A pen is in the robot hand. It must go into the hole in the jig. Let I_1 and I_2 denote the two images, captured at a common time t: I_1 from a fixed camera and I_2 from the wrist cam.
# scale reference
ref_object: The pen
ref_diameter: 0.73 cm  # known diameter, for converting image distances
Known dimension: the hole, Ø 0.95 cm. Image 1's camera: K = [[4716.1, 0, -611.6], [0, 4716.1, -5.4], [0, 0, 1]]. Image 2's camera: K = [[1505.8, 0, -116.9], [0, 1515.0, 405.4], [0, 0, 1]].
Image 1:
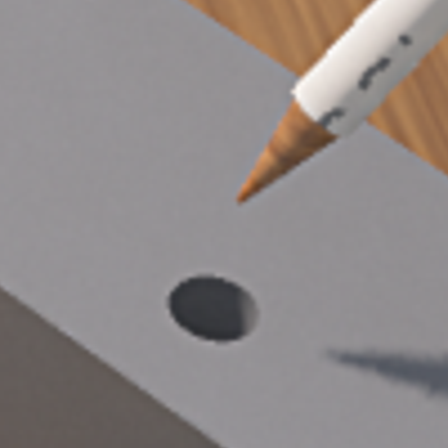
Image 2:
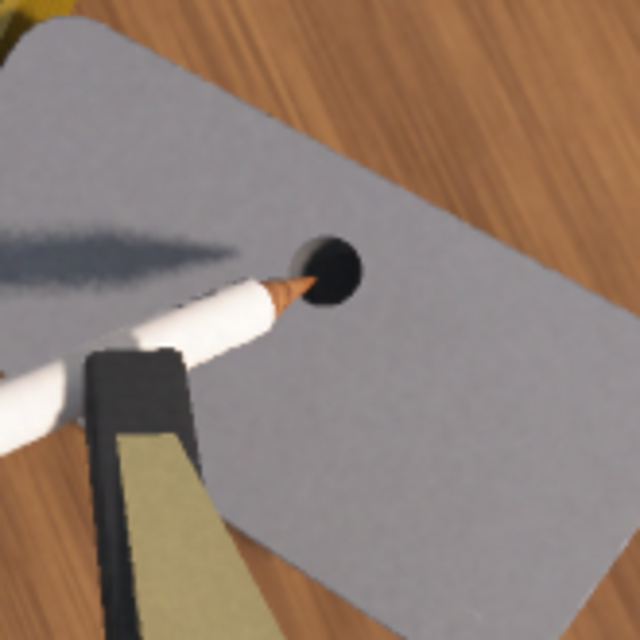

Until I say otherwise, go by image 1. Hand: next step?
Swing the pen's back end 26° left and 24° towards the camera, pivoting on its leading end. Shift the pen 2.3 mm towards the camera. Then guide it straight in.

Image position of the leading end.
(238, 201)

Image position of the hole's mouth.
(213, 308)

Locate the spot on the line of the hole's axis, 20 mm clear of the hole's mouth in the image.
(249, 173)

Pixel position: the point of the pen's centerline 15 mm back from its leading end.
(335, 98)

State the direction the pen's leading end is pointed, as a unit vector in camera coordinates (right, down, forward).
[-0.58, 0.72, 0.38]

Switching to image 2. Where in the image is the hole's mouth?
(325, 271)

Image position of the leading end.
(312, 279)

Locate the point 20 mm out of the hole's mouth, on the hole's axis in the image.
(304, 255)

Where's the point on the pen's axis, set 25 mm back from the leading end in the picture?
(183, 336)

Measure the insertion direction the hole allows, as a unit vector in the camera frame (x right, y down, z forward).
[0.40, 0.01, 0.92]

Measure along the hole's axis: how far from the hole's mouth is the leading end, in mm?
13.6 mm

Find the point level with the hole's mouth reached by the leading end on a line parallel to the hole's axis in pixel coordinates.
(326, 288)

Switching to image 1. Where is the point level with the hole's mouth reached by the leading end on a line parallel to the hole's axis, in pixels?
(214, 293)

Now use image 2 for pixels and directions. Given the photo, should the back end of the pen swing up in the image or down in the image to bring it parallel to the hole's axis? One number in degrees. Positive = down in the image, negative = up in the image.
-19

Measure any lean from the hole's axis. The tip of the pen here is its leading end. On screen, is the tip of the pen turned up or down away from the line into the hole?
up
